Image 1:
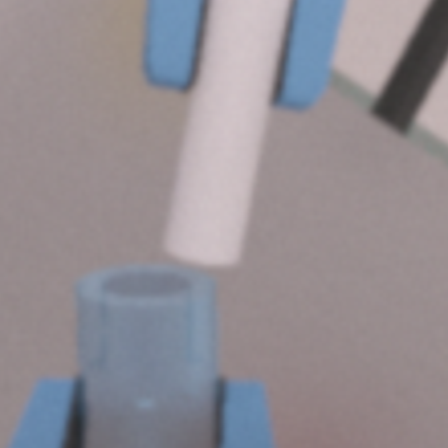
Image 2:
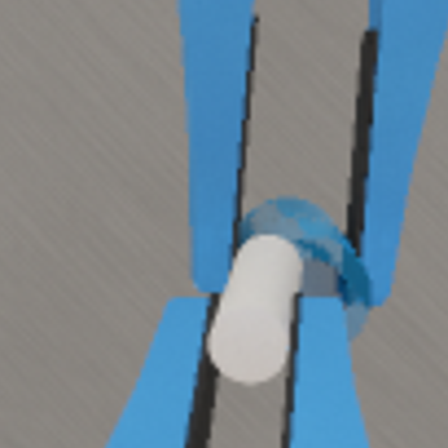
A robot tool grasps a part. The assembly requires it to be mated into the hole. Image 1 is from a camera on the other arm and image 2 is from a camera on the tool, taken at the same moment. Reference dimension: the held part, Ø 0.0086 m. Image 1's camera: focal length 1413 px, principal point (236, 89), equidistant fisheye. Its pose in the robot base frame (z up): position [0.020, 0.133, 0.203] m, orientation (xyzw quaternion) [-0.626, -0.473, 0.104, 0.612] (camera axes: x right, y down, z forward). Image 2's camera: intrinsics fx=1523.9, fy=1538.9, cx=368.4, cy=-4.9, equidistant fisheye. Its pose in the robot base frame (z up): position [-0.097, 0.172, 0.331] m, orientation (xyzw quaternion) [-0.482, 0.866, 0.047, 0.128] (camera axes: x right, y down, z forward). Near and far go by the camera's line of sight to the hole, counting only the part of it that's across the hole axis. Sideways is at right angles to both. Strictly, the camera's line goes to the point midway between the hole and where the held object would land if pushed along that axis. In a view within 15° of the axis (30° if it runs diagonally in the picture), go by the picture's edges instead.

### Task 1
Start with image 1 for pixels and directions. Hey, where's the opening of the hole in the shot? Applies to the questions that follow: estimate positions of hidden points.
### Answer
(146, 284)

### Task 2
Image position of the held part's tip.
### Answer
(201, 253)

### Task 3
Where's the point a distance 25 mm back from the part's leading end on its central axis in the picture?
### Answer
(242, 37)

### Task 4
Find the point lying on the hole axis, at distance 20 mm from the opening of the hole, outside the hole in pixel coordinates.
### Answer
(142, 118)

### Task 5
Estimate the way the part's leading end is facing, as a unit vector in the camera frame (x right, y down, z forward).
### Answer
[-0.19, 0.97, 0.14]

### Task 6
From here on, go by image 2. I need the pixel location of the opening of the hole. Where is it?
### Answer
(310, 298)

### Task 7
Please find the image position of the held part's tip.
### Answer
(268, 268)

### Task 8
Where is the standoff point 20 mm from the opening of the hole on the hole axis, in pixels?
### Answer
(335, 345)

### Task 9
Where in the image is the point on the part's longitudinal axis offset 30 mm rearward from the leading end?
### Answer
(249, 342)

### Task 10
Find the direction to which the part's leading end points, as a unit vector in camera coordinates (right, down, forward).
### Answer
[0.01, -0.10, 1.00]

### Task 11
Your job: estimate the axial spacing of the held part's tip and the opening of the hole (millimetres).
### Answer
5.3 mm

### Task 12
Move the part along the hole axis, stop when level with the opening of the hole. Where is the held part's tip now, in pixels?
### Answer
(263, 257)

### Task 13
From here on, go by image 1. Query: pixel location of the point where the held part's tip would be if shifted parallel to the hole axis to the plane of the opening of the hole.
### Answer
(201, 297)

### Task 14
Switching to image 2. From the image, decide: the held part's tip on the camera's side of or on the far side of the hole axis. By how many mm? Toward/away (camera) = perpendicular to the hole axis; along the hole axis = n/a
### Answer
camera's side, 7.9 mm

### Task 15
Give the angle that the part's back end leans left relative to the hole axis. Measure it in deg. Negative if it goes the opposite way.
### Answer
10

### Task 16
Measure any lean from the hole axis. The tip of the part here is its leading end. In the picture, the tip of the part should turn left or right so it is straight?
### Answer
left

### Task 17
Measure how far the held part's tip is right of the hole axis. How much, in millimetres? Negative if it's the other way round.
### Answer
-3.1

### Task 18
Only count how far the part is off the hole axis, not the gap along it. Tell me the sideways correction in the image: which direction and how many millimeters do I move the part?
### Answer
Right, 3.1 mm
